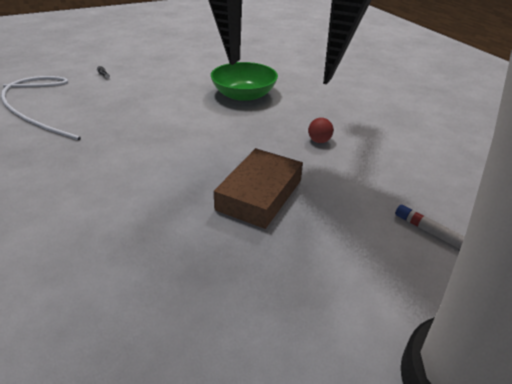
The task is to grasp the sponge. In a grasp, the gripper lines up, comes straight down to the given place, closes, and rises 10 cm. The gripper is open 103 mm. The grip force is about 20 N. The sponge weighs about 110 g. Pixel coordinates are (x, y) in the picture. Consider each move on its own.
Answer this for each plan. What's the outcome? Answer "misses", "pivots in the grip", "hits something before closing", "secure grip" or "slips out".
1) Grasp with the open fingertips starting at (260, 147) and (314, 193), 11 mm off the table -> slips out
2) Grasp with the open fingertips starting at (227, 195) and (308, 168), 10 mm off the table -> hits something before closing
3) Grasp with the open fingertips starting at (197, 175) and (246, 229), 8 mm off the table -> slips out
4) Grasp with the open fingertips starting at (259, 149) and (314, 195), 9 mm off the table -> slips out
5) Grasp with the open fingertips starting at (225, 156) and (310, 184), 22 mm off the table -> secure grip
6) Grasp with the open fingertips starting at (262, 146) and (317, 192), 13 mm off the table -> slips out
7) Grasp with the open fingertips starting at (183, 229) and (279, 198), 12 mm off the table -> hits something before closing
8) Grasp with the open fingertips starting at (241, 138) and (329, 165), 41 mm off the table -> misses
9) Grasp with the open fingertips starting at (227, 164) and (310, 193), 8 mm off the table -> secure grip
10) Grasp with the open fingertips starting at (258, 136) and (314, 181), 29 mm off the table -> misses
